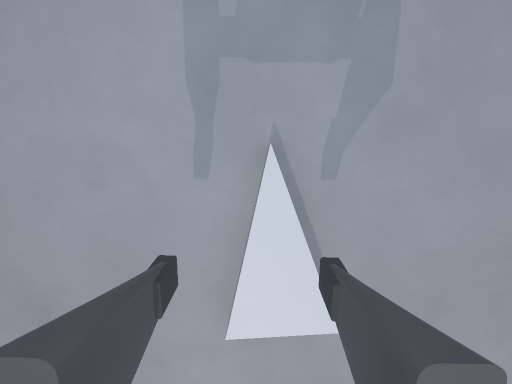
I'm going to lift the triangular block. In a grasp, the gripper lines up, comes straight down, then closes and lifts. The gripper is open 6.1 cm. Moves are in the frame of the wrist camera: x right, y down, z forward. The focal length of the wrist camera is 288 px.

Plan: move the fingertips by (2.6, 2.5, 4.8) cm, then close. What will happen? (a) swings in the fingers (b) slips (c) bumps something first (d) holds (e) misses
c

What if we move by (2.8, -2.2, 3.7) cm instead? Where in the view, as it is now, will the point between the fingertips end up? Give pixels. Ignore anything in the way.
(300, 214)

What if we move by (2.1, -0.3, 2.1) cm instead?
(291, 254)

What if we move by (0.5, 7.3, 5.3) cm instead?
(259, 366)

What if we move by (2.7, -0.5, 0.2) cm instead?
(310, 258)

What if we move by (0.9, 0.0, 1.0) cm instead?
(268, 266)

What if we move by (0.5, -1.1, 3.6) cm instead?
(258, 234)

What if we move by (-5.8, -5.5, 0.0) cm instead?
(113, 145)
